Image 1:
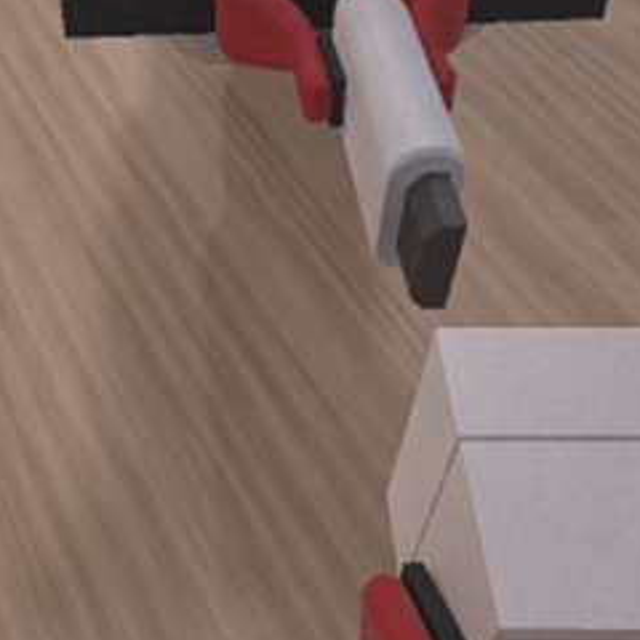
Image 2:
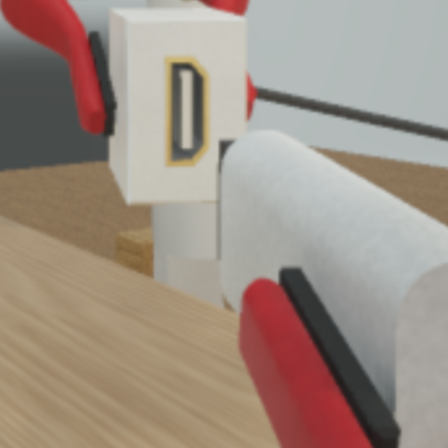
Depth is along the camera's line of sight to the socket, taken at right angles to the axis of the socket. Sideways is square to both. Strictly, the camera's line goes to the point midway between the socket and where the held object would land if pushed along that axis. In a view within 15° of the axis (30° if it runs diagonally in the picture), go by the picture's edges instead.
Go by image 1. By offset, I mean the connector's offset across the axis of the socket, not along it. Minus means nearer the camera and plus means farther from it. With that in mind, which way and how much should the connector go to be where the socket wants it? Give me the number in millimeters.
-5.5 mm
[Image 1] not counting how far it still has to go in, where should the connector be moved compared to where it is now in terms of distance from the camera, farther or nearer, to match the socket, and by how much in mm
nearer, 5.5 mm
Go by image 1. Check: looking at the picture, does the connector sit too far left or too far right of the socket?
Too far left
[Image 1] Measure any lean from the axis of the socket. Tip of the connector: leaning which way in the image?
Right
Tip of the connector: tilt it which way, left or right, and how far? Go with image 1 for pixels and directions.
3.5° to the left
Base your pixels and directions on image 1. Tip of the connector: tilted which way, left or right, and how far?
3.5° to the right
